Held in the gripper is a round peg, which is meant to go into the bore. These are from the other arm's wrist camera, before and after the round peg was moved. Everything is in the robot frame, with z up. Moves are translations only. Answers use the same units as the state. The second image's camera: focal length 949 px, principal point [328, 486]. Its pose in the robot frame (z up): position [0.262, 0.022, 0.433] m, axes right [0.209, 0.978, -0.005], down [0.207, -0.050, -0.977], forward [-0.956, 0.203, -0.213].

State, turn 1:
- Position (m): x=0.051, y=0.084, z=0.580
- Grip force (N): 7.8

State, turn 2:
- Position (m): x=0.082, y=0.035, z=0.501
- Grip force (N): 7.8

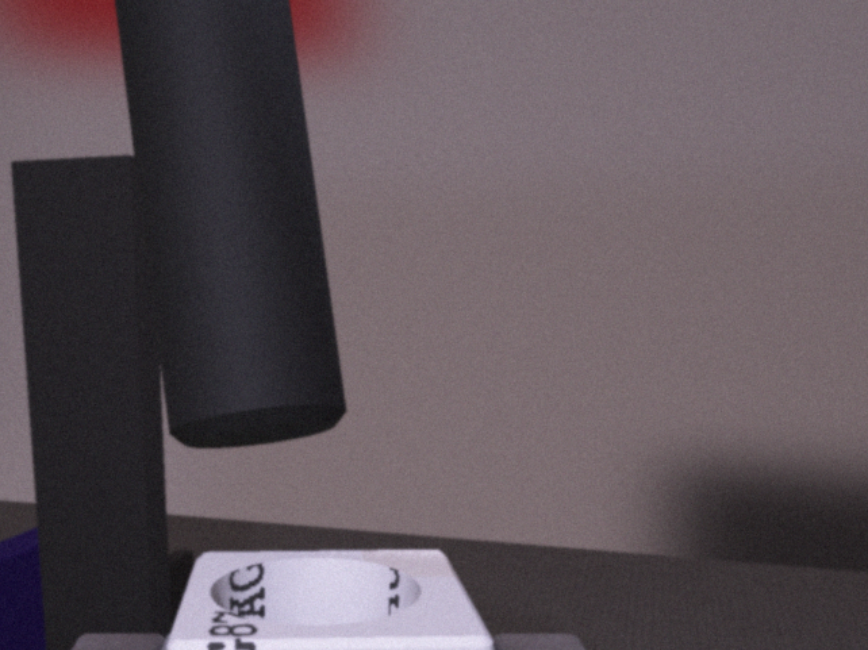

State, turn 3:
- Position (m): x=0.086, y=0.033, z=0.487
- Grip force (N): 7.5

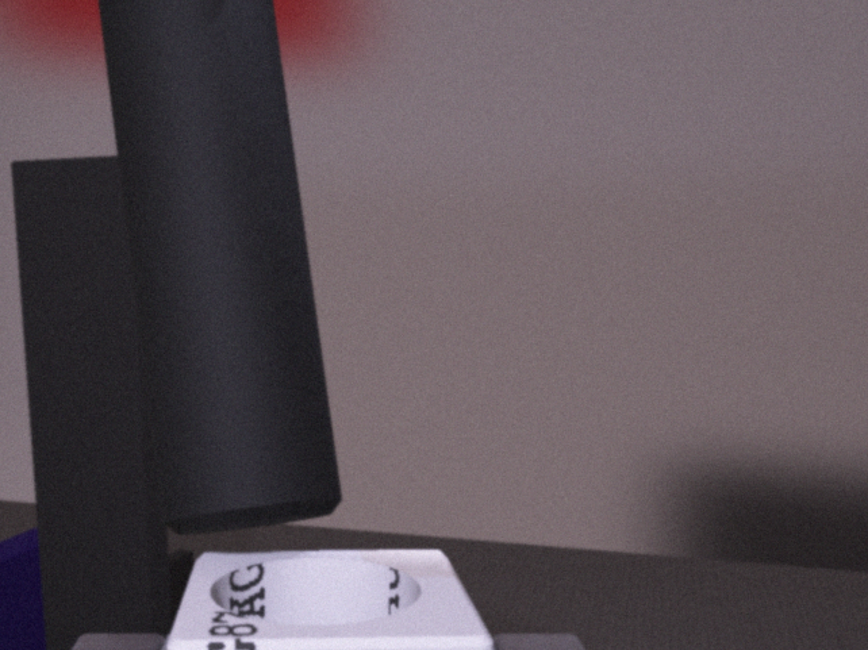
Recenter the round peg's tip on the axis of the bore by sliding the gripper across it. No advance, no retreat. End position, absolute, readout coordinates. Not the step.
x=0.106, y=0.039, z=0.487
